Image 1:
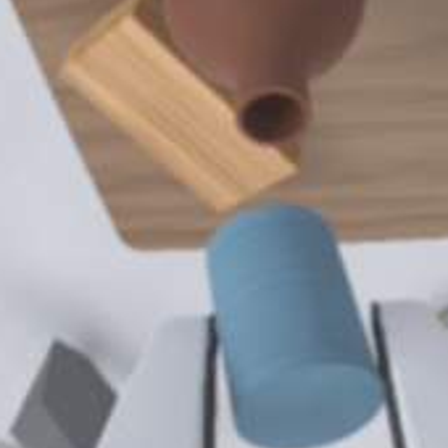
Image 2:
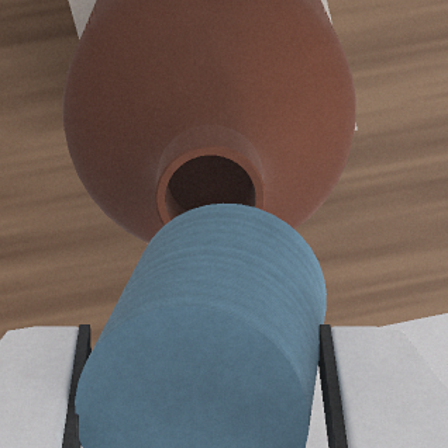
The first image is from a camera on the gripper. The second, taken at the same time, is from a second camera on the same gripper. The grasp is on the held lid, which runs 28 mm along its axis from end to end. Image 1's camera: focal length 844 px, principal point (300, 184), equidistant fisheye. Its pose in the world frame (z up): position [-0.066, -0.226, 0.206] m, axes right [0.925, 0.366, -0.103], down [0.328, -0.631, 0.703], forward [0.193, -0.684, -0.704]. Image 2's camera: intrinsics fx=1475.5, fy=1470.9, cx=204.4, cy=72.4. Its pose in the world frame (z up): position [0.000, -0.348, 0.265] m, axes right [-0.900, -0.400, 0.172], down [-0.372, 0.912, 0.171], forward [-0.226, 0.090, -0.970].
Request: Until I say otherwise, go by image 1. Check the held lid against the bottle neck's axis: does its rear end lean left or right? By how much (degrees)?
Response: right, 8 degrees

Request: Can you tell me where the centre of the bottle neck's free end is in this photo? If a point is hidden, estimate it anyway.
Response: (273, 118)

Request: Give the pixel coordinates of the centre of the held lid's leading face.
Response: (270, 251)

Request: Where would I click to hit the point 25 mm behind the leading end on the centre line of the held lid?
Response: (305, 393)

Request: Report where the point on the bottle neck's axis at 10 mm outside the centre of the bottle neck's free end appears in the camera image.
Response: (276, 155)

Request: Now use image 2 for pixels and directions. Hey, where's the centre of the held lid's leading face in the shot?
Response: (230, 294)

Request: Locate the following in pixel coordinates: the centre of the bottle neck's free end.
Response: (210, 198)

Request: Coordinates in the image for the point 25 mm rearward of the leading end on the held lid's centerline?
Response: (195, 403)

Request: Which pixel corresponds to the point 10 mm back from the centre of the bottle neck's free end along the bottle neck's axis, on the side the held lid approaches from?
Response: (210, 225)

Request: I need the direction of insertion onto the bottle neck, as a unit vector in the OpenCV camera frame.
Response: [0.00, -0.22, 0.98]

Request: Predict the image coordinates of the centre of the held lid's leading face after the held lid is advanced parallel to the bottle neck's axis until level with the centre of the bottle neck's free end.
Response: (225, 199)

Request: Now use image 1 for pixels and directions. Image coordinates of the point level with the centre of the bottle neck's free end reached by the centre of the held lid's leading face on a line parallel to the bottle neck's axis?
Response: (262, 118)
